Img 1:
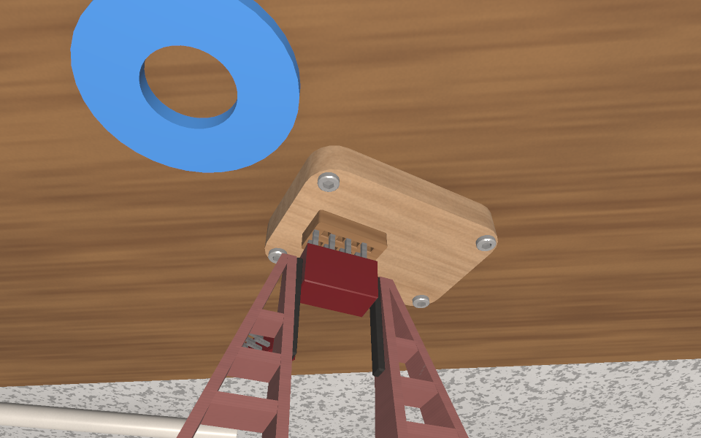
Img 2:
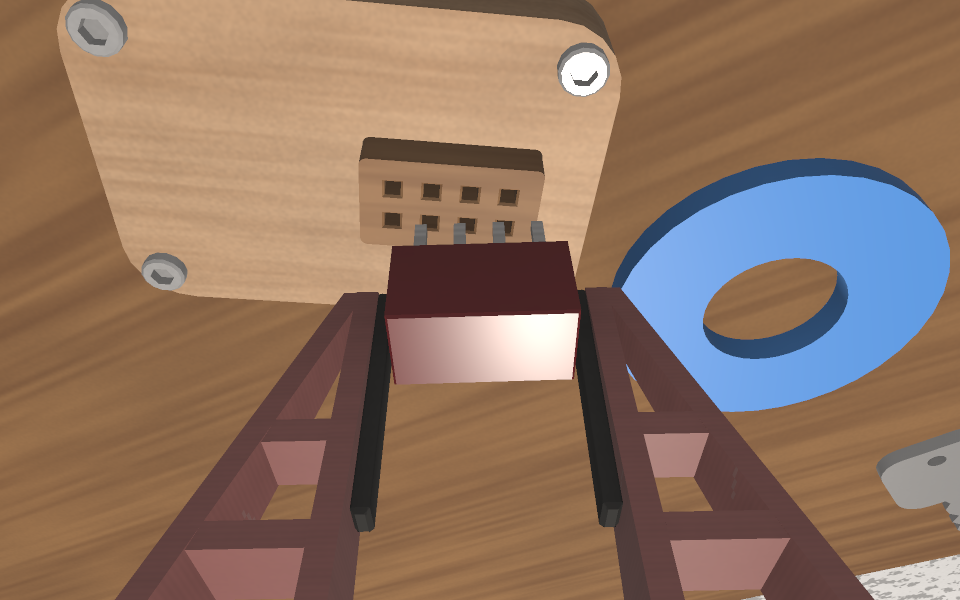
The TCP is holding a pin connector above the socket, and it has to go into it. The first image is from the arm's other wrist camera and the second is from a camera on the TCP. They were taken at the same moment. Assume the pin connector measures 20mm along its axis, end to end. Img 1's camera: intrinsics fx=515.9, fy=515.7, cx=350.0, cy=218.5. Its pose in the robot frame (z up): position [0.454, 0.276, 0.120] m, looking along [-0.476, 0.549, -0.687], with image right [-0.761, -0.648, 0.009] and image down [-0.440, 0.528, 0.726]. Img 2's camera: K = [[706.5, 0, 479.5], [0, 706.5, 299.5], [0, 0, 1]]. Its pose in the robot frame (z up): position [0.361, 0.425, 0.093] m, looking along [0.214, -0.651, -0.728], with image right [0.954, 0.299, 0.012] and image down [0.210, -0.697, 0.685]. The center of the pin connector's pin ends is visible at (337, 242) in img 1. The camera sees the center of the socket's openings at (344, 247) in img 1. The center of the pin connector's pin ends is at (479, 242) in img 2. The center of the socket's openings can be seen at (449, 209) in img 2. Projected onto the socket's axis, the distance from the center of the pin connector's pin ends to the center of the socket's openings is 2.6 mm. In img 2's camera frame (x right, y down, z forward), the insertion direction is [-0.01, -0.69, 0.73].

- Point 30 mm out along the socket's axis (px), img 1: (344, 331)
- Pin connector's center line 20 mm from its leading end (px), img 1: (334, 299)
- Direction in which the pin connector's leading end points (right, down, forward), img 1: [0.02, -0.74, 0.67]
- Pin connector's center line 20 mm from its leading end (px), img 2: (483, 348)
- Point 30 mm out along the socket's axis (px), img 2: (443, 382)
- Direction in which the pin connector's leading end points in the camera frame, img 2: [-0.03, -0.66, 0.75]
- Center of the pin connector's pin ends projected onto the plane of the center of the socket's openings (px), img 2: (479, 231)
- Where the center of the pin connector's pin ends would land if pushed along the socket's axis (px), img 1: (337, 236)

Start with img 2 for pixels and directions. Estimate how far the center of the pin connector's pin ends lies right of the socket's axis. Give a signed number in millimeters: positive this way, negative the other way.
4.0

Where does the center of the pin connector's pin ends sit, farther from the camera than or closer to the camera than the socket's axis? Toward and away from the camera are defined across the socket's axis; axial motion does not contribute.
Farther

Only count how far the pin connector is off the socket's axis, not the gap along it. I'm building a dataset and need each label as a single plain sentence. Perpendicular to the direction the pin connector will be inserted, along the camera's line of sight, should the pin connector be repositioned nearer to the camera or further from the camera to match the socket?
It should be repositioned nearer to the camera.

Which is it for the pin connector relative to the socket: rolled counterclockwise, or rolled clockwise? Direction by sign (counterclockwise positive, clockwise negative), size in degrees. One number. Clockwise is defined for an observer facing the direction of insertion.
6

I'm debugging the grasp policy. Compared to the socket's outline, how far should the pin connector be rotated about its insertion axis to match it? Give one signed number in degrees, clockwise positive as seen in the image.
6°

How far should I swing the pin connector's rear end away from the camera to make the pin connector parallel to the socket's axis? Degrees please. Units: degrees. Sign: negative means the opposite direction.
2

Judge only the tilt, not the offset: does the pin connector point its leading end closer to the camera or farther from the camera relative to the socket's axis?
Farther

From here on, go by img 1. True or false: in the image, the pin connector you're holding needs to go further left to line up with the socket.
False

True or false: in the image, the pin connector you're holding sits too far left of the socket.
True
